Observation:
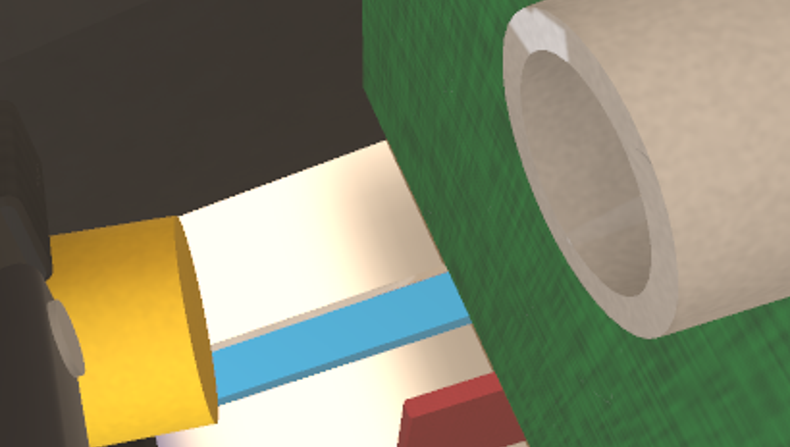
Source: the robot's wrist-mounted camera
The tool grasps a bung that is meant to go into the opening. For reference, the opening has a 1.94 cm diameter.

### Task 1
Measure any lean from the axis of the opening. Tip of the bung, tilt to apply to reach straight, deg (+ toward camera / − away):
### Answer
-2.7°
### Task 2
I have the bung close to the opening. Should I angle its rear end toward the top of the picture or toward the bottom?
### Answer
Bottom
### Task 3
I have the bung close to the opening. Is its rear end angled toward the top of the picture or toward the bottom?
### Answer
Top
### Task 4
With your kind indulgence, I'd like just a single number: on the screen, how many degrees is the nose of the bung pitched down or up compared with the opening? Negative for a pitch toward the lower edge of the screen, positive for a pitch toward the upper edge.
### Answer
-9.0°
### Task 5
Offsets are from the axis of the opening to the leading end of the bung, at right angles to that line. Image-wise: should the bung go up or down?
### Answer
Up
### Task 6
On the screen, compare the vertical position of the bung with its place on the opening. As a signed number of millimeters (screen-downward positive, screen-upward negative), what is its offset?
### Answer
+0.8 mm
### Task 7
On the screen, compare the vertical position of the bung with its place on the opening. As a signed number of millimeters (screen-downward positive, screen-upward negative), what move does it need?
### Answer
-0.8 mm
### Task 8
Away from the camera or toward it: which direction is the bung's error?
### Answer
Away from the camera.
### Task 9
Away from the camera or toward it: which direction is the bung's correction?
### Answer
Toward the camera.
